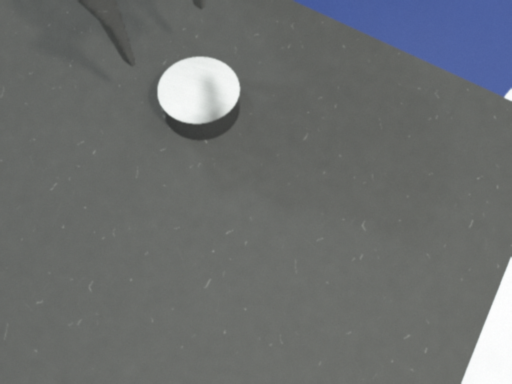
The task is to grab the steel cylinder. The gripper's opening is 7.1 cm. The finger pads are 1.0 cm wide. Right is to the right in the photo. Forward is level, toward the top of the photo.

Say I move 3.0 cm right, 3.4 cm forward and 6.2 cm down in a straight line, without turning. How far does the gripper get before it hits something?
About 5.8 cm
